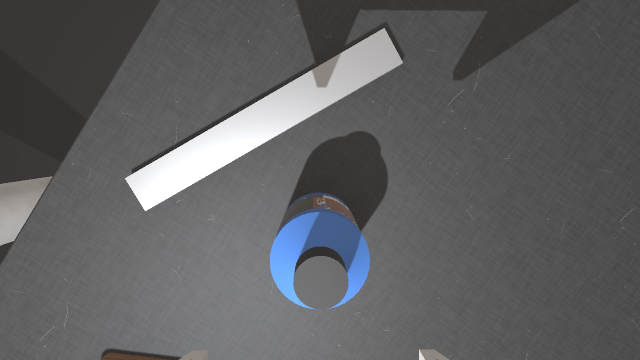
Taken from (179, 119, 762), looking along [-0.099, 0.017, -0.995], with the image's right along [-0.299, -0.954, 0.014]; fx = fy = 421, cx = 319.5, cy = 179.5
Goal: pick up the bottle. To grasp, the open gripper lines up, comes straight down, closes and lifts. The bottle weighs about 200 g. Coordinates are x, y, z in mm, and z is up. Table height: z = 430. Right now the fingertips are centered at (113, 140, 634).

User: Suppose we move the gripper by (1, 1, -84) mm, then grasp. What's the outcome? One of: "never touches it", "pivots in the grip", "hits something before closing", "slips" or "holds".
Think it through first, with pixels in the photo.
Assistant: Open fingertips: (245, 272) and (375, 272)
Their height above the table: 120 mm
Way in: clear.
The fingers overlap it by 5 mm from their tips.
Width at the pads: 27 mm
Once gripped, the pads press on it about 5° from head-on.
Weight: about 200 g
Center of mass: (319, 245), 5 mm horizontally from the middle of where it's gripped
The pads can hold that.
Answer: holds
